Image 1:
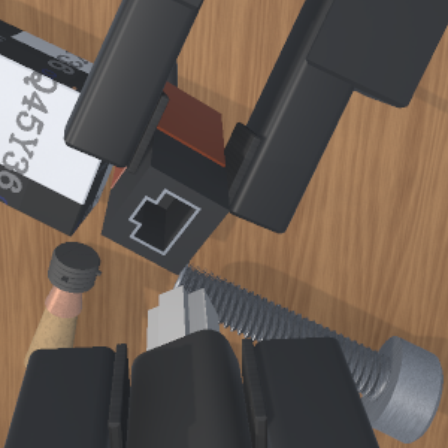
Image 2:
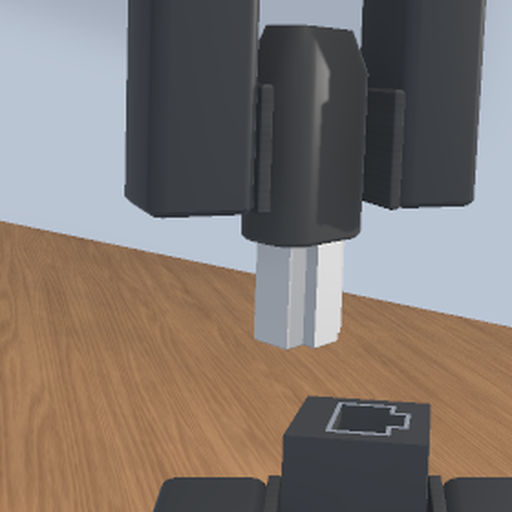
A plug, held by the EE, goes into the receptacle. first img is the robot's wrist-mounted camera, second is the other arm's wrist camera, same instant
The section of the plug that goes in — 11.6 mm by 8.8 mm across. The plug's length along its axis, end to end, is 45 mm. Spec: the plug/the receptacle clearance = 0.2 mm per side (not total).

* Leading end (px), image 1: [183, 311]
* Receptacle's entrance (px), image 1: [164, 222]
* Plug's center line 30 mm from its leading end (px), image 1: [188, 436]
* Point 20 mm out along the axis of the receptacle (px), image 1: [159, 292]
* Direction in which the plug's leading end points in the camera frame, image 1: [-0.01, -0.30, 0.95]
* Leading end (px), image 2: [297, 336]
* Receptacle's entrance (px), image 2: [362, 418]
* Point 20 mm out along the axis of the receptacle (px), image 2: [367, 268]
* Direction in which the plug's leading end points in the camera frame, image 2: [-0.05, 0.99, 0.10]
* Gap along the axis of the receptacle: 8.3 mm
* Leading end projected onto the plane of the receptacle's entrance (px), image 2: [295, 393]
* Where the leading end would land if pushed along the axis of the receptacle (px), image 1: [183, 283]

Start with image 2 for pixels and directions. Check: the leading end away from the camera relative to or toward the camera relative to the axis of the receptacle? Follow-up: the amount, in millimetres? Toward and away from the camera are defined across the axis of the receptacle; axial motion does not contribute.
Away, 11.5 mm

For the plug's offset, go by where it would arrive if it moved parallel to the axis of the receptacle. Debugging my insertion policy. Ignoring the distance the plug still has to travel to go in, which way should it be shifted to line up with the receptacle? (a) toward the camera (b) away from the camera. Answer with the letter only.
a

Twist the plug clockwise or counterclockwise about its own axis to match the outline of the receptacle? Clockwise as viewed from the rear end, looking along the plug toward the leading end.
Counterclockwise

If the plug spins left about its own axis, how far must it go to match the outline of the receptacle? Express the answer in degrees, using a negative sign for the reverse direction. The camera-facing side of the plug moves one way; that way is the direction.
-33

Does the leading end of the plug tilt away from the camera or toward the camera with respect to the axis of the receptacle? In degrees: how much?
Away, 7 degrees

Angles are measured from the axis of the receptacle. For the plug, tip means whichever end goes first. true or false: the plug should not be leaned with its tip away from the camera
true

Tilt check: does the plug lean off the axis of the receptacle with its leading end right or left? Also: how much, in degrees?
0 degrees

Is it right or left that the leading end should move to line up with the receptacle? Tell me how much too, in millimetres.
Right, 9.5 mm

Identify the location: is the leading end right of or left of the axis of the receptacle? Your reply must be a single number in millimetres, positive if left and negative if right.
+9.5

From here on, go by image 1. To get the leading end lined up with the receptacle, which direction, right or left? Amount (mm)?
Left, 4.2 mm

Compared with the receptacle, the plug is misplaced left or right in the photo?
Right
